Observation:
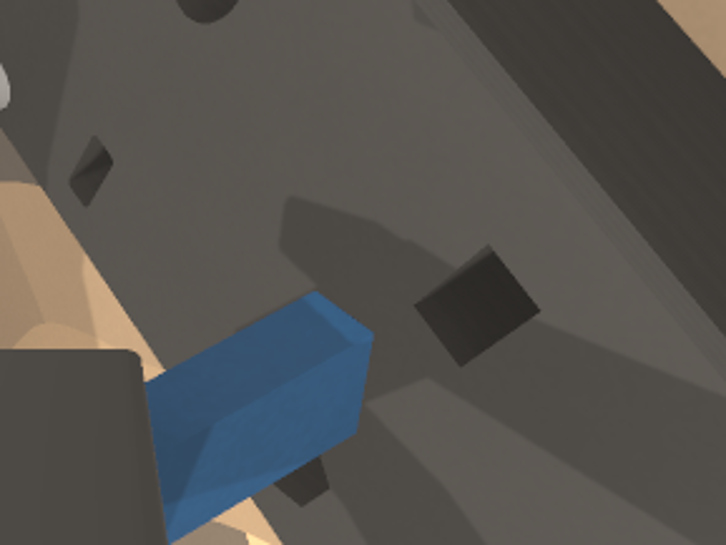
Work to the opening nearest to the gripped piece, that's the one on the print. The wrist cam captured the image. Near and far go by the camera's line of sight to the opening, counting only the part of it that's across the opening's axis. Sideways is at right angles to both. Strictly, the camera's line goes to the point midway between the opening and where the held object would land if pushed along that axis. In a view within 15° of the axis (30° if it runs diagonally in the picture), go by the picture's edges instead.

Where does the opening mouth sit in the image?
[473, 308]

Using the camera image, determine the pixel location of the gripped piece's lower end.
[339, 361]

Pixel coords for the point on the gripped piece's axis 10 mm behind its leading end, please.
[226, 425]

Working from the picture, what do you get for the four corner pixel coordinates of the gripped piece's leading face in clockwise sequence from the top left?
[318, 288], [376, 331], [359, 431], [305, 387]

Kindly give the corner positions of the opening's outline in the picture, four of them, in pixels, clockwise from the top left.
[413, 305], [488, 243], [541, 311], [460, 367]

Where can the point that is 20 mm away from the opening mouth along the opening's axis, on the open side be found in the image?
[274, 424]

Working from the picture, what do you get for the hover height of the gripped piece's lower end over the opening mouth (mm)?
13.6

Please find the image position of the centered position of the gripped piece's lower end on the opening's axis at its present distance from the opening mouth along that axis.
[342, 385]

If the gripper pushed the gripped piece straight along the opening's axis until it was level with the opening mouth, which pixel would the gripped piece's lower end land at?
[471, 285]

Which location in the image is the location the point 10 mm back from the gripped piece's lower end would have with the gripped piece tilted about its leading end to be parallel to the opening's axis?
[230, 423]

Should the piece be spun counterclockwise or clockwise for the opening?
Clockwise

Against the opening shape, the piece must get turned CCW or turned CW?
CW

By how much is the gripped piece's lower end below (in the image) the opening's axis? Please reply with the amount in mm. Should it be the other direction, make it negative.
-1.5

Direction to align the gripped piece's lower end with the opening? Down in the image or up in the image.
down

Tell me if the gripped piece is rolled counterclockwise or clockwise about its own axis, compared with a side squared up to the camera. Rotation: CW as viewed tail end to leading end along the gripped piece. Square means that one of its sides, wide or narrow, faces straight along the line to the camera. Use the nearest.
counterclockwise

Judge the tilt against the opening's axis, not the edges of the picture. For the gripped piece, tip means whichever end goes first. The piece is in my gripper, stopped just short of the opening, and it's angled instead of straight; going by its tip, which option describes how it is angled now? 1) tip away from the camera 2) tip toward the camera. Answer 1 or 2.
2

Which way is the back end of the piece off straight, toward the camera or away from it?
Away from the camera, by 3°.

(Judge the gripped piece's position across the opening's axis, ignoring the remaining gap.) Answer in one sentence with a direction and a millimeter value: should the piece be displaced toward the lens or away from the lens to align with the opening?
It should be displaced 1.1 mm away from the lens.

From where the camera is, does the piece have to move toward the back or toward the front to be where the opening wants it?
back
